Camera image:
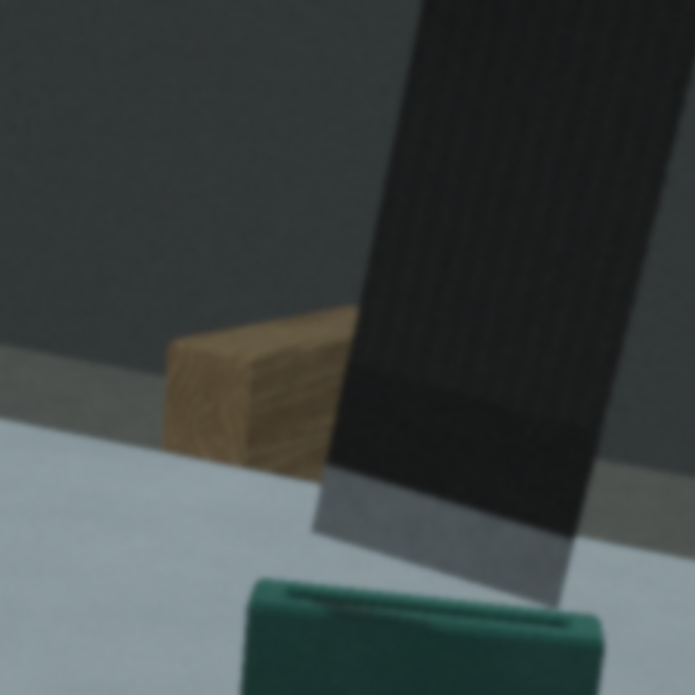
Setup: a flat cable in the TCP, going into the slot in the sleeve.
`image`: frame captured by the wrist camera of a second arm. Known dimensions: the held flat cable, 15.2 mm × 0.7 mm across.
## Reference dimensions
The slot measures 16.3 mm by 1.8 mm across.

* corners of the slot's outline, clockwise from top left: (290, 588), (566, 618), (567, 627), (288, 596)
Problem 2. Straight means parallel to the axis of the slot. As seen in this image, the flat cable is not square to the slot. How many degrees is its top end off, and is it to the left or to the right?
6 degrees, to the right
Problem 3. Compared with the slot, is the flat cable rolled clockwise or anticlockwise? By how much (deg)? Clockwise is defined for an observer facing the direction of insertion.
19 degrees clockwise
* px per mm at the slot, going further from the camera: 4.4
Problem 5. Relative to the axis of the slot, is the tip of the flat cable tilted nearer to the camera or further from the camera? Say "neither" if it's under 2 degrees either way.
neither
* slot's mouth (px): (428, 607)
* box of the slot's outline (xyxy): [288, 588, 567, 627]
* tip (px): (433, 569)
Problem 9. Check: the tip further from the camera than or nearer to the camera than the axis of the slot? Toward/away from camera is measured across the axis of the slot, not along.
nearer
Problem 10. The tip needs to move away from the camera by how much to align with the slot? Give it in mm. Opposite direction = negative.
+2.5
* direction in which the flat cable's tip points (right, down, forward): [-0.22, 0.90, 0.37]
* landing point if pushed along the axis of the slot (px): (427, 618)
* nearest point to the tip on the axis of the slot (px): (433, 558)
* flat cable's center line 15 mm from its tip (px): (494, 305)
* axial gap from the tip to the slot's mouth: 2.9 mm
